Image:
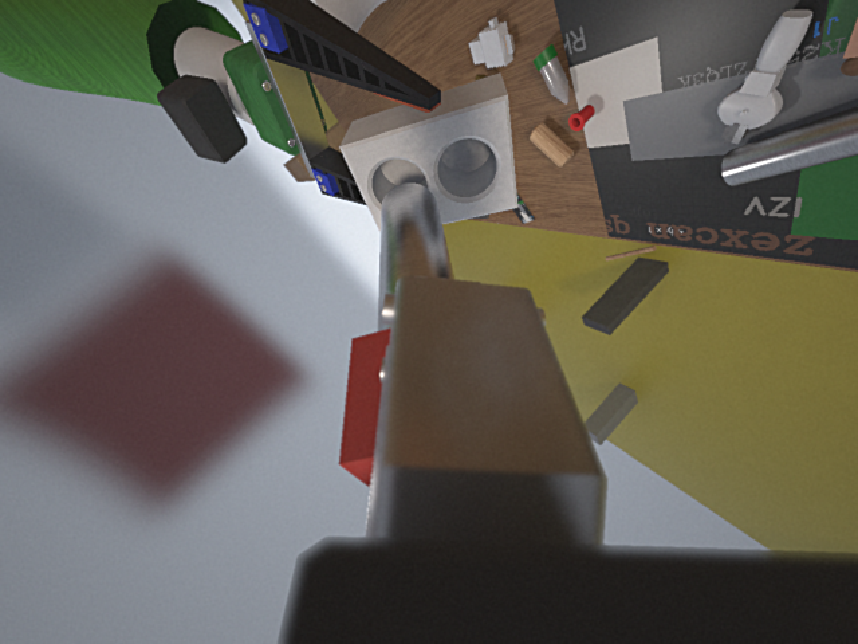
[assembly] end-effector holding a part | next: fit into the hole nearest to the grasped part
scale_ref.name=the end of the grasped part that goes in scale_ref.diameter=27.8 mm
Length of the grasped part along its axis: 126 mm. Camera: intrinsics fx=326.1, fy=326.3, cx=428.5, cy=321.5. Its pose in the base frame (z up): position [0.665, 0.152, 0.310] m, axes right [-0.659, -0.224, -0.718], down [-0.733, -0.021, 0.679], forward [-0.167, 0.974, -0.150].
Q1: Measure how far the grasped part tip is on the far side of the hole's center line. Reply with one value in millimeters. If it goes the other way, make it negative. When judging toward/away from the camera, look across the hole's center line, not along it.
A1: 3.9
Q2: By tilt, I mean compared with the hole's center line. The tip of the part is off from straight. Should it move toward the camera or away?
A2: toward
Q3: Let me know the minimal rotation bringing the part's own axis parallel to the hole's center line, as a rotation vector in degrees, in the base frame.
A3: [-8, 4, -1]
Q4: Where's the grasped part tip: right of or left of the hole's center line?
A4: Right
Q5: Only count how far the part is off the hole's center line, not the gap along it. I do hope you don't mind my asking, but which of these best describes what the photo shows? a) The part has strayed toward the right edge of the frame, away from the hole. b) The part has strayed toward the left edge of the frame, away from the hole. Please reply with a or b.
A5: a
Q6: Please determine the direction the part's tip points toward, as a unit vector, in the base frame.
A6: [0.46, 0.72, -0.52]
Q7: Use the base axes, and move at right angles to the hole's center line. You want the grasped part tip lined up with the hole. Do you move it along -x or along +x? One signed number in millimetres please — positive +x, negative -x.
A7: 7.0
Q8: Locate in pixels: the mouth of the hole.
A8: x=399, y=189
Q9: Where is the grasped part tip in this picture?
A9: x=409, y=209
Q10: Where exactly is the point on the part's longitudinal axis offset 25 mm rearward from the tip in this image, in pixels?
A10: x=412, y=236
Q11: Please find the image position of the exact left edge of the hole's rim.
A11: x=371, y=183
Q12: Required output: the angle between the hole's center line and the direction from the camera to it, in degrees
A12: 29
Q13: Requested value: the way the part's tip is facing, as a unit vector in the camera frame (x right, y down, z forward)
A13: [-0.09, -0.71, 0.70]
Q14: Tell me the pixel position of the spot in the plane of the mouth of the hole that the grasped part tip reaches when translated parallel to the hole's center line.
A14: x=411, y=199
